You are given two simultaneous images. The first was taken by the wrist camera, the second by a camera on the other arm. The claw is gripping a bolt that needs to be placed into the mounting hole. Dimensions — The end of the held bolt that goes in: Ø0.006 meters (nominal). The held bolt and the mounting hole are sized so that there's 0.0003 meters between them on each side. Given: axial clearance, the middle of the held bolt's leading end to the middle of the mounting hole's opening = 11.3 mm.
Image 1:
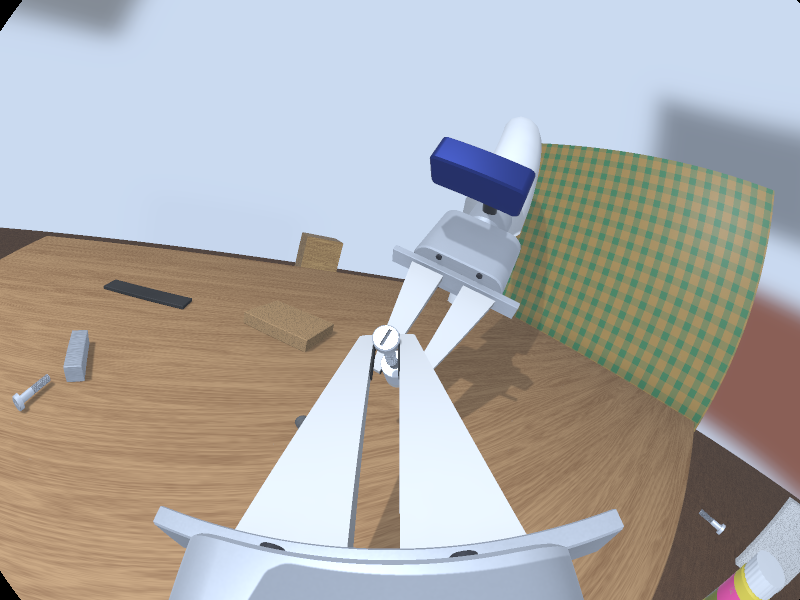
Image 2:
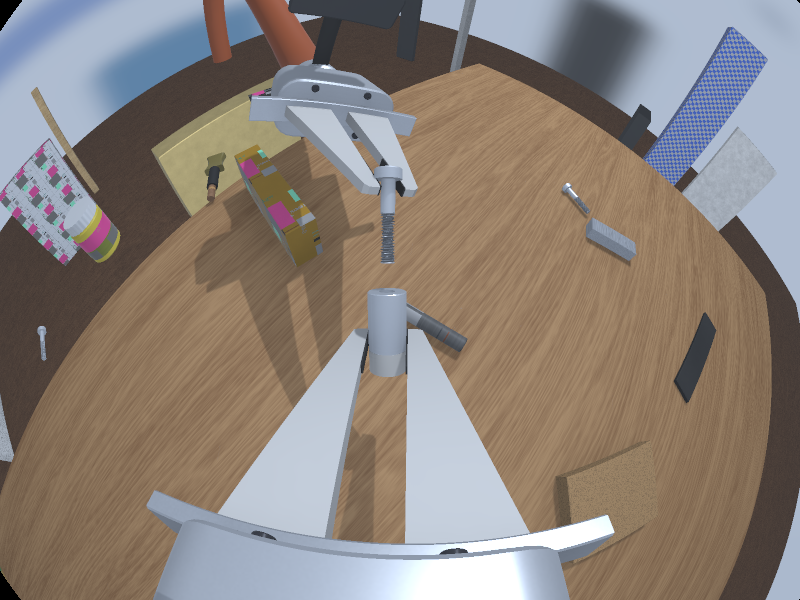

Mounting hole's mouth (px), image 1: (394, 363)
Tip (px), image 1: (391, 360)
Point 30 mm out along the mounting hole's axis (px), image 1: (391, 348)
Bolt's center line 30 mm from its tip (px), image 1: (387, 343)
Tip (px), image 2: (387, 262)
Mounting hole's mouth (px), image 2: (386, 291)
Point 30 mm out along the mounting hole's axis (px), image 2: (387, 216)
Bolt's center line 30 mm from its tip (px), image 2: (388, 188)
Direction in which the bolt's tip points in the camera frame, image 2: [-0.01, 0.98, 0.22]
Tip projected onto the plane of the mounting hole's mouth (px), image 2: (387, 290)
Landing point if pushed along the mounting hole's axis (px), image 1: (392, 365)
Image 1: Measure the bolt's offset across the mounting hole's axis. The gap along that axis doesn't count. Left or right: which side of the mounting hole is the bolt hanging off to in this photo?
left
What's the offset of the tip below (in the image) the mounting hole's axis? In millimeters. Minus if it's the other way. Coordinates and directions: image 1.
+1.3
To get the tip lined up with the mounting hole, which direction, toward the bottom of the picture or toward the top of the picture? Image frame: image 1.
Up
